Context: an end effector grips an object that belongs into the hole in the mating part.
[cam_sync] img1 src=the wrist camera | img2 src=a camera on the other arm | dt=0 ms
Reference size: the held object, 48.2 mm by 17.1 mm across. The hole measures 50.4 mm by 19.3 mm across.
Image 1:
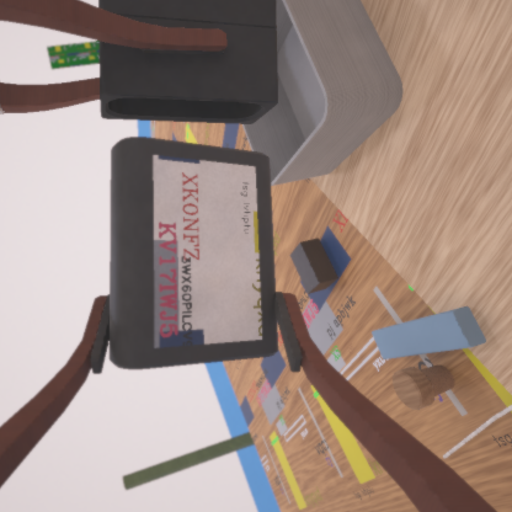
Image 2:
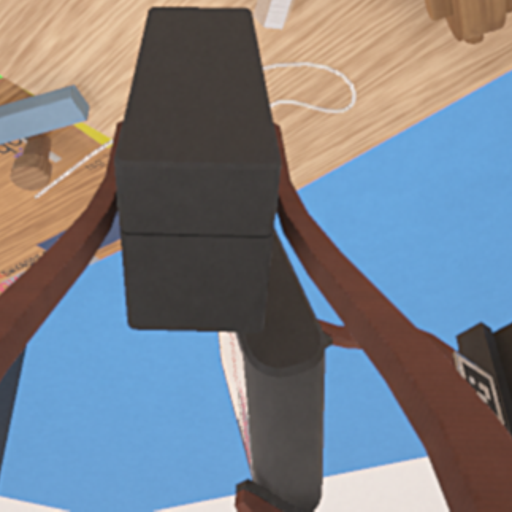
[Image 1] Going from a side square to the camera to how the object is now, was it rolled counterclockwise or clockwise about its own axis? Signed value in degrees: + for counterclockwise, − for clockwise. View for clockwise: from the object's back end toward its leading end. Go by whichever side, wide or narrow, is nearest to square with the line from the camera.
-25.2
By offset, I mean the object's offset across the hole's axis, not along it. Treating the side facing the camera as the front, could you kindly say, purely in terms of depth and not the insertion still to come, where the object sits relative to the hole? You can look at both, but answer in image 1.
In front of it
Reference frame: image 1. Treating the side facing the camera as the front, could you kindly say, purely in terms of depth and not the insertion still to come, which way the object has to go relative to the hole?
Toward the back
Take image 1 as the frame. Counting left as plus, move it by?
2 mm
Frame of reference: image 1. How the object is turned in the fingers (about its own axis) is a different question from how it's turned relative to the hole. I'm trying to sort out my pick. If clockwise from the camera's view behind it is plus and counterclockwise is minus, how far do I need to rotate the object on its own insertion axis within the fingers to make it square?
-25.0°
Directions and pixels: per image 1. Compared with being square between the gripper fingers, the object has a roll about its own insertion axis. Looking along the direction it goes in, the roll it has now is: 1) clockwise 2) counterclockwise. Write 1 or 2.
1
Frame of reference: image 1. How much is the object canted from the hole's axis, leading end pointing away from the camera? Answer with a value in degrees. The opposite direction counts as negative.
6.0
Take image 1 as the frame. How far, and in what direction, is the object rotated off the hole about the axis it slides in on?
12.9 degrees clockwise
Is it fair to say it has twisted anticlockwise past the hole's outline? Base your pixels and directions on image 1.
No
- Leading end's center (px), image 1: (193, 152)
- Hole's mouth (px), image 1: (186, 111)
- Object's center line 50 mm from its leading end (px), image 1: (197, 326)
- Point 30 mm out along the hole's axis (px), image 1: (187, 202)
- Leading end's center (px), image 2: (257, 269)
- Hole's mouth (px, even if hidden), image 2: (197, 212)
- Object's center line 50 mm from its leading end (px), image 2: (265, 397)
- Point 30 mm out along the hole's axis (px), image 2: (195, 302)
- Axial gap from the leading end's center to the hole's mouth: 17 mm
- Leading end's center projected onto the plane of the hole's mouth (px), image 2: (262, 217)
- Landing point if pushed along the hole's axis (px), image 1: (192, 96)
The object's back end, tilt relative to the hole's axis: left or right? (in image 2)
Right
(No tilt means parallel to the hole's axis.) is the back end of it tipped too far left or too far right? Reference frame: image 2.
right
